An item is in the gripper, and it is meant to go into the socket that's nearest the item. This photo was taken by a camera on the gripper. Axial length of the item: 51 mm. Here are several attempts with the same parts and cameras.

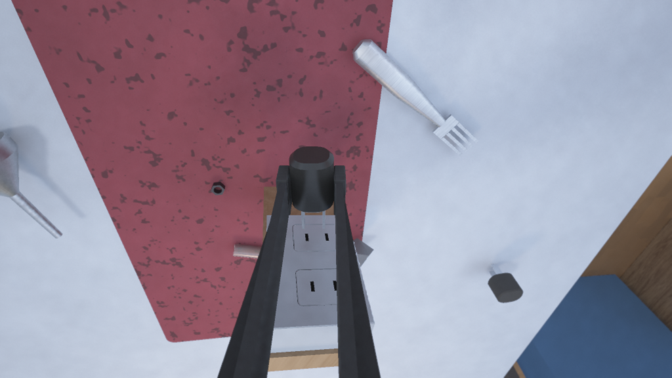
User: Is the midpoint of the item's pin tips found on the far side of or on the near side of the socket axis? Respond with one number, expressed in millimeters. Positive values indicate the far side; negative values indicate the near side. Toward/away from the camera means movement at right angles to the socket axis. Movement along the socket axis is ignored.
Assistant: 3.1
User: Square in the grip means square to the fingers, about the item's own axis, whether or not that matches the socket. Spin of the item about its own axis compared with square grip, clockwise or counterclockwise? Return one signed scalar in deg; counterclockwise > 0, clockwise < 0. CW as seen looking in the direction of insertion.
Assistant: 0.0
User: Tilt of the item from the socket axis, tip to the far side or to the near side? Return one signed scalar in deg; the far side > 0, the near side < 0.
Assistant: -0.3
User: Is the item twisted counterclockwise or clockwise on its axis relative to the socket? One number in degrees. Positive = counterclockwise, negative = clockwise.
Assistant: -7.6
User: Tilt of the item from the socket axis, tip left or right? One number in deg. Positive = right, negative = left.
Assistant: 6.5
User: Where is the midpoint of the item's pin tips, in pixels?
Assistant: x=313, y=225
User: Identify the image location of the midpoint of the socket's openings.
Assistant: x=316, y=237
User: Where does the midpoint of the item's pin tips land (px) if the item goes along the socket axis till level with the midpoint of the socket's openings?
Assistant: x=312, y=233

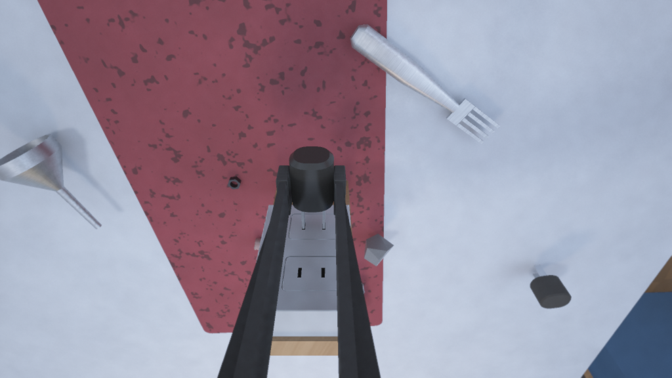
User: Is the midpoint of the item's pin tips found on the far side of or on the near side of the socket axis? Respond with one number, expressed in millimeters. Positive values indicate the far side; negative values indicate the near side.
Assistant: 0.0
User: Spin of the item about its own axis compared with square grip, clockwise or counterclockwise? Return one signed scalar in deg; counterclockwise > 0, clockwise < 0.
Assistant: 0.0
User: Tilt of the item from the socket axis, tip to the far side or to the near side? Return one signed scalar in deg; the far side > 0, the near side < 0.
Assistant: 0.0
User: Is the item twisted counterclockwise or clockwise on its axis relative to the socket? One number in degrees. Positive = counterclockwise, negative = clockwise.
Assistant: 0.0
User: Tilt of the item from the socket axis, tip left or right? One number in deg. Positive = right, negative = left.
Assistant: 0.0
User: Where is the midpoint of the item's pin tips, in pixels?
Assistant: x=313, y=225
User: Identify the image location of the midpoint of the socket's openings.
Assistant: x=313, y=225
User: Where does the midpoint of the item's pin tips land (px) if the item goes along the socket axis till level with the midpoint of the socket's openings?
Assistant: x=313, y=225

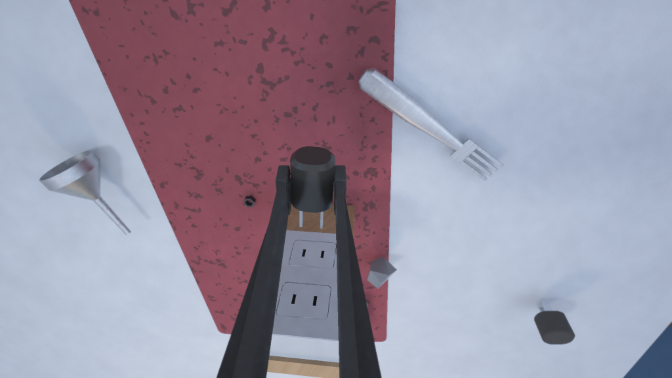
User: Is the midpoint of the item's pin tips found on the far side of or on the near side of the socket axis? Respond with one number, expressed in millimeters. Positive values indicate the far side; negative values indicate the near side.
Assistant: -1.7
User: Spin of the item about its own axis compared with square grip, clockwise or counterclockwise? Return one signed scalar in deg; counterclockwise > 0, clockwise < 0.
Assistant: -3.2
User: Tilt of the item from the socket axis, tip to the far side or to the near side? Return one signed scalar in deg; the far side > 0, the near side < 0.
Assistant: 1.9
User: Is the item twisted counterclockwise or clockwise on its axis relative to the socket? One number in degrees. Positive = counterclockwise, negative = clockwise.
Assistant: 2.8
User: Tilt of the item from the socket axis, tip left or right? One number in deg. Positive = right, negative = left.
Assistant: -2.5
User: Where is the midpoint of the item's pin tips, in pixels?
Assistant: x=311, y=224
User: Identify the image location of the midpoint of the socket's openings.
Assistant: x=313, y=253
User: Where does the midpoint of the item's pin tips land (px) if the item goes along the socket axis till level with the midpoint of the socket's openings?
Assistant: x=312, y=255

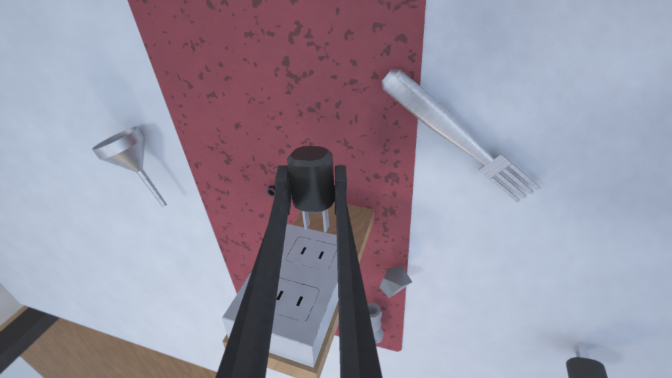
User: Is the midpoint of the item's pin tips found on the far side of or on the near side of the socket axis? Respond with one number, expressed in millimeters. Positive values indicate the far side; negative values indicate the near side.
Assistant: -3.3
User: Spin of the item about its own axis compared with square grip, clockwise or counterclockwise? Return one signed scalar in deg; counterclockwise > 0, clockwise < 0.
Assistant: -15.6
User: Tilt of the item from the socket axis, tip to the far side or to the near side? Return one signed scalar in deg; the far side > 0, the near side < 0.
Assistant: -6.3
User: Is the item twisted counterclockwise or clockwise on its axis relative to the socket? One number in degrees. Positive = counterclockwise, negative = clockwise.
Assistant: 3.2
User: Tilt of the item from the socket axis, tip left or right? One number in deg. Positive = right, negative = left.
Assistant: 2.8
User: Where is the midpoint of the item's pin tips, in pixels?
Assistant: x=316, y=228
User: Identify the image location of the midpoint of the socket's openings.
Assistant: x=312, y=252
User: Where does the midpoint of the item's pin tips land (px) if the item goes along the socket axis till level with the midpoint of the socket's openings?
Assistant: x=318, y=256

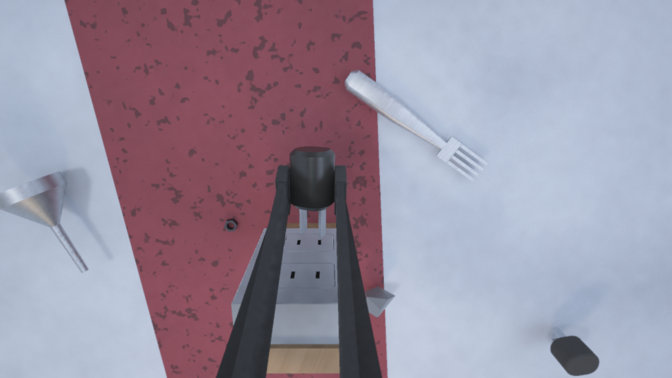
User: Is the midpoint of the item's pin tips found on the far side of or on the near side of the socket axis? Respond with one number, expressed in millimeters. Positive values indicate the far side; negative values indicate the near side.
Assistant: -2.7
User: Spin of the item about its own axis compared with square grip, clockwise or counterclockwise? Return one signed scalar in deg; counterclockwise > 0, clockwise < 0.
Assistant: -25.8
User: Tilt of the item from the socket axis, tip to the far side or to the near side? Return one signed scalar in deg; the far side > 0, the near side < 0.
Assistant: -1.2
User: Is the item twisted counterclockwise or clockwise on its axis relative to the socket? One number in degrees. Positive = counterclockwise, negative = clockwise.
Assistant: -25.8
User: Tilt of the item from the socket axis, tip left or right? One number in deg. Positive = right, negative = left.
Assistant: -0.6
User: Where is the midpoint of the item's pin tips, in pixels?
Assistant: x=312, y=234
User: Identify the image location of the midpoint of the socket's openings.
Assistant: x=309, y=242
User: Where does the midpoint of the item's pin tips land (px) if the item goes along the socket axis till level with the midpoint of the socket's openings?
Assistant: x=312, y=244

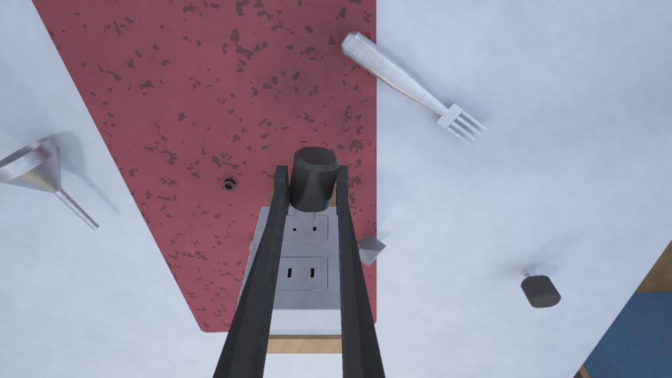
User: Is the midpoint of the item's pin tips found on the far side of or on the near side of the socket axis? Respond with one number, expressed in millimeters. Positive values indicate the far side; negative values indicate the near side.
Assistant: -3.2
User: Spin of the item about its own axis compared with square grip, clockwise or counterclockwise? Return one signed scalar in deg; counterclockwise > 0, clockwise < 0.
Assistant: 16.3
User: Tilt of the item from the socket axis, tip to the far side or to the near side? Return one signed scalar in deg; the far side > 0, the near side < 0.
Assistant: 1.9
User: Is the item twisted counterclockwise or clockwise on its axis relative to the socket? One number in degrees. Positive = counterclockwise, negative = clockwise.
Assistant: 16.4
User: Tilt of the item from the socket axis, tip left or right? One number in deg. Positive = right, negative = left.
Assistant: -10.7
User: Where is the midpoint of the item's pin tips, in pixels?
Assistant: x=303, y=224
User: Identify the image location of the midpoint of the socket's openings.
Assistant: x=304, y=227
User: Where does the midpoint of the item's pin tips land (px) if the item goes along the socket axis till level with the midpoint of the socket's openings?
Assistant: x=304, y=230

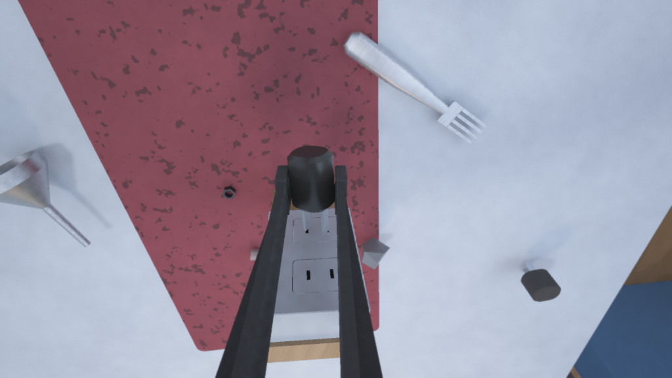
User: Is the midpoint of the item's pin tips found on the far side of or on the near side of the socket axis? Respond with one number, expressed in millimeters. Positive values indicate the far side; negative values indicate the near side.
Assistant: -4.8
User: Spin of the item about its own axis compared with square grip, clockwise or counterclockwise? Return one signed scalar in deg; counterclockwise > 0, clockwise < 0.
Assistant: -27.0
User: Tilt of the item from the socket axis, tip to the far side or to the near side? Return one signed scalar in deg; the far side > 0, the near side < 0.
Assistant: -8.0
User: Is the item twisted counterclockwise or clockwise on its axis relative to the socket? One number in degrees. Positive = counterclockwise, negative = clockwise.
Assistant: -31.1
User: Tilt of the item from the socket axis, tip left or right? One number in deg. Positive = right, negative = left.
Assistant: 2.8
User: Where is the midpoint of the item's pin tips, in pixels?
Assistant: x=316, y=230
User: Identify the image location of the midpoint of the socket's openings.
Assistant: x=316, y=229
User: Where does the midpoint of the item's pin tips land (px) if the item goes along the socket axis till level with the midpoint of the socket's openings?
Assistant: x=316, y=234

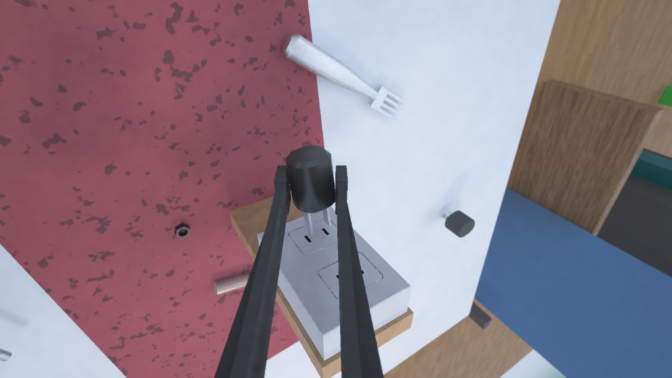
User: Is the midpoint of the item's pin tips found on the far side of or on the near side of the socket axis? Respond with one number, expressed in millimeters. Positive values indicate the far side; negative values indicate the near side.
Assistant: 0.8
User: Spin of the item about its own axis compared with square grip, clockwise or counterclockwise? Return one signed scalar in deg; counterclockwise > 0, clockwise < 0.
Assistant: 30.8
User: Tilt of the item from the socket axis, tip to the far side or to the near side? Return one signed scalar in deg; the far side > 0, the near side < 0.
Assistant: -3.5
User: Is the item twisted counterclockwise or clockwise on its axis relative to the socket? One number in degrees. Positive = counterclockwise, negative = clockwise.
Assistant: -0.2
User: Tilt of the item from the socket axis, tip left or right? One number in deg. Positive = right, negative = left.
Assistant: 4.4
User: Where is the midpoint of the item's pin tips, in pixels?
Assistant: x=318, y=227
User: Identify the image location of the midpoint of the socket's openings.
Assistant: x=316, y=235
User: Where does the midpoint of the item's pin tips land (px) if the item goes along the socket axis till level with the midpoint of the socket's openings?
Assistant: x=319, y=234
